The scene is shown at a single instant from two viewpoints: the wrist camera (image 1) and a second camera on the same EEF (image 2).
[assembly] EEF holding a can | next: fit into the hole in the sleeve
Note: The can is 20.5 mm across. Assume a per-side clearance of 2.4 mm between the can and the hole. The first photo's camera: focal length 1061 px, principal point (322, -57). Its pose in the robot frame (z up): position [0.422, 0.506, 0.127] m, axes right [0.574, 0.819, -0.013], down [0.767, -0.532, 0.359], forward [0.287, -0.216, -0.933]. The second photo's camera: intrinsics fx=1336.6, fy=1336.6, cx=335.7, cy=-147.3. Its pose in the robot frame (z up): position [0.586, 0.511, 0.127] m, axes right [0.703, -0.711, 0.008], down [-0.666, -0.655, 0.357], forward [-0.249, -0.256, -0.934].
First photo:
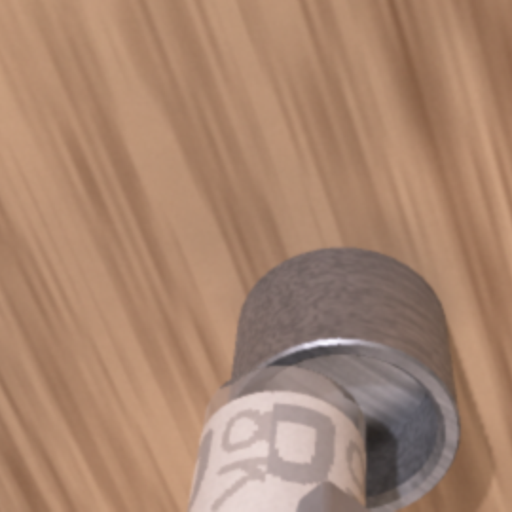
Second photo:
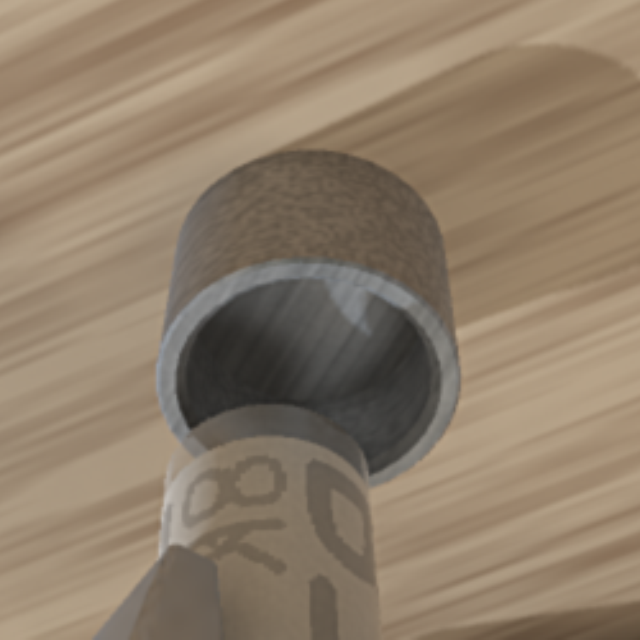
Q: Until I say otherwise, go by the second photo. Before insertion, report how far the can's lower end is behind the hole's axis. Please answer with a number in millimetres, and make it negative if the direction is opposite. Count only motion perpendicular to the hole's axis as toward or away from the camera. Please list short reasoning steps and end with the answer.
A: The second photo: leading end at (267, 466), hole at (308, 385)
The first photo: leading end at (285, 415), hole at (342, 435)
Let g be the gap along the axis, d the offset away from the second photo's camera, and s the offset to the right in the second photo
s ≈ -3.9 mm
In the second photo it looks 7.7 mm out along the axis: 0.68 g + 0.74 d + 0.01 s = 7.7
In the first photo it looks -7.3 mm across the axis (right is positive): -0.97 d - 0.23 s = -7.3
Solving: g = 2.2 mm, d = 8.5 mm
Answer: 8.5
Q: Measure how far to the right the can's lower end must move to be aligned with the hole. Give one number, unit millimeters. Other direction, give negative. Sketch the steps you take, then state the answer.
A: Leading end at (267, 466), hole at (308, 385)
Gap along the axis ≈ 2.3 mm
Pushed straight in, it lands at (268, 448)
Its miss has a component of 38.1 px to the left
Scale that way ≈ 9.7 px/mm
Offset = 38.1 / 9.7 = 3.9 mm
Answer: 3.9
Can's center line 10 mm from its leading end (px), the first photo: (279, 481)
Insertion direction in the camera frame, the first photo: [0.01, -0.36, 0.93]
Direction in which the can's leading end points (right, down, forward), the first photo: [0.04, -0.39, 0.92]
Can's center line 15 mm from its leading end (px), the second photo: (267, 596)
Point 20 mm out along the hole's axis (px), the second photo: (306, 551)
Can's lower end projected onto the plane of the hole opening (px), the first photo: (286, 401)
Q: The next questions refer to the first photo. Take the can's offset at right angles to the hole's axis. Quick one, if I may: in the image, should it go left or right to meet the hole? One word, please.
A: right
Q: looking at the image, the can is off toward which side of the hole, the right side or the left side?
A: the left side
